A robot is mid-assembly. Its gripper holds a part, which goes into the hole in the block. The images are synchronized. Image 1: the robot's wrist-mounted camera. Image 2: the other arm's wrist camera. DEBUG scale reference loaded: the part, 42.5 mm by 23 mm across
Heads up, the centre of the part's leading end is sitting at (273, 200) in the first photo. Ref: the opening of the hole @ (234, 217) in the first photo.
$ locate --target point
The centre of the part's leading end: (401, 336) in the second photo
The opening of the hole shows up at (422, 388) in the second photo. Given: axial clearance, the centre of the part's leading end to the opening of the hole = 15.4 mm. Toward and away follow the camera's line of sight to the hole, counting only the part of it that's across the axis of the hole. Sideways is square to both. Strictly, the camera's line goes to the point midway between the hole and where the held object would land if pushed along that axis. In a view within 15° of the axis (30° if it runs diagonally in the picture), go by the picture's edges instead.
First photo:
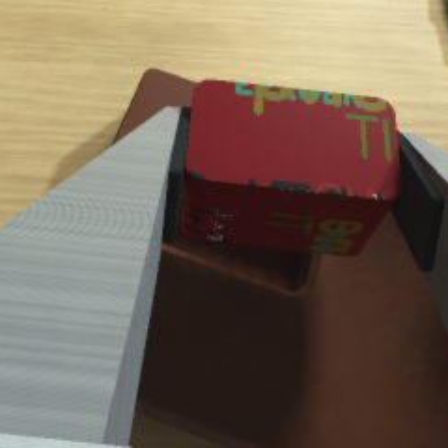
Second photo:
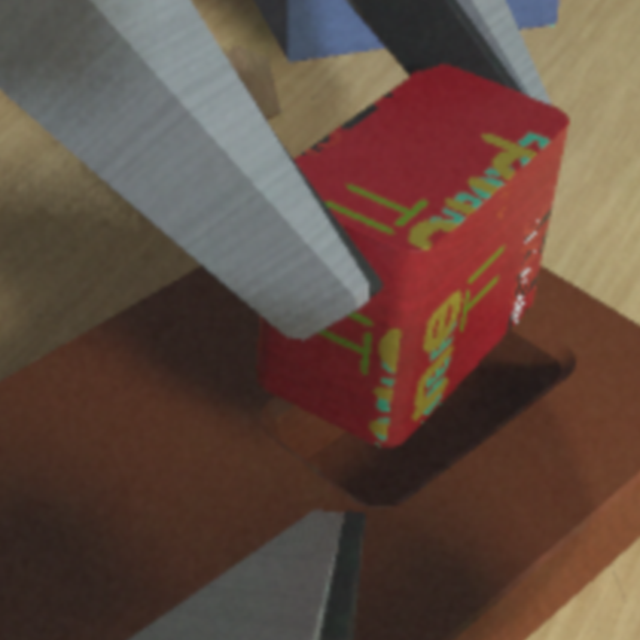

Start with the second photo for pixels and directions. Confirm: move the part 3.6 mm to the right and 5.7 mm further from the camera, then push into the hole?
No. Tilt the part's rear end 4° to the left and 3° nearer to the camera, pivoting on its lower end. Turn it 12° clockwise, as seen from its rear end. Then make that move, and guide it straight in.
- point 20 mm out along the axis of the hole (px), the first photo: (248, 186)
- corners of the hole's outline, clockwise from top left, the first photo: (170, 148), (325, 203), (305, 293), (137, 232)
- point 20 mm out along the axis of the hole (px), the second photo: (430, 286)
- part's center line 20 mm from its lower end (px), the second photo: (417, 219)
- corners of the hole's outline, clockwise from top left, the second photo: (262, 417), (460, 287), (573, 359), (378, 506)
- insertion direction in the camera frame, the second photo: [-0.05, 0.76, 0.65]
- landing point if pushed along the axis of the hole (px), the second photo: (396, 413)
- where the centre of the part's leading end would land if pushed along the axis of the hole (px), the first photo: (260, 222)
